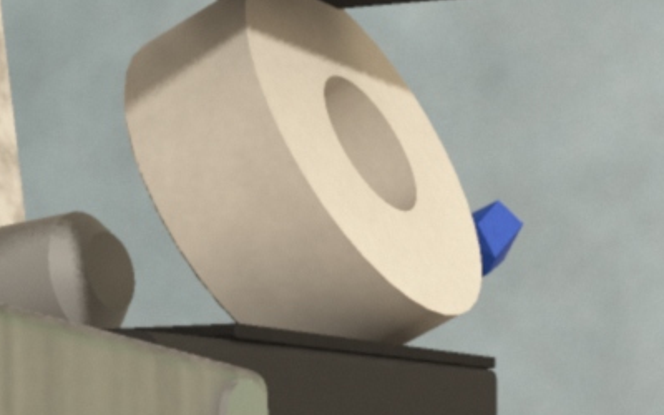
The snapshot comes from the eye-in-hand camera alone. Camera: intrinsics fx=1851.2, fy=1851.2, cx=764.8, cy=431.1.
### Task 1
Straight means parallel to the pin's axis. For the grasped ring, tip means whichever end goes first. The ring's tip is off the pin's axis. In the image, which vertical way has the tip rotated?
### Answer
Down

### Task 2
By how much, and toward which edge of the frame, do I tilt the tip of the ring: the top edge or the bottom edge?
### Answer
17.1° toward the top edge

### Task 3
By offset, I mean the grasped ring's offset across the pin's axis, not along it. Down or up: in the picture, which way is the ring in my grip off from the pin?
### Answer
up

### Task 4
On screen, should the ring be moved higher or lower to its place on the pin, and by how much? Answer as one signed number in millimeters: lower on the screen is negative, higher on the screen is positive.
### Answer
-2.6 mm
